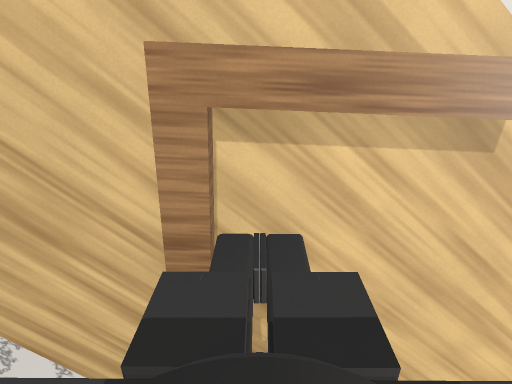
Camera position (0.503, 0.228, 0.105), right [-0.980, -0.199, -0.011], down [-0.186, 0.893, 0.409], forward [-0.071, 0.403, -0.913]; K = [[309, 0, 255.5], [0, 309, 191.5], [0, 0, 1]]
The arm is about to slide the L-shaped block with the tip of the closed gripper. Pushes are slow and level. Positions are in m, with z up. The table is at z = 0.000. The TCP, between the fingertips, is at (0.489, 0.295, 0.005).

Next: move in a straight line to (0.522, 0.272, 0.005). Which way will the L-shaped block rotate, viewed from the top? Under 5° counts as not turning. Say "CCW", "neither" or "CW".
CW

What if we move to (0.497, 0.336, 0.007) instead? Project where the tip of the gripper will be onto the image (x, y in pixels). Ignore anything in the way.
(221, 325)

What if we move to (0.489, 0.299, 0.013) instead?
(257, 270)

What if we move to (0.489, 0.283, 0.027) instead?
(267, 257)

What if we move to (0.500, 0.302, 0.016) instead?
(224, 275)

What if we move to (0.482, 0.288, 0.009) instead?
(283, 242)
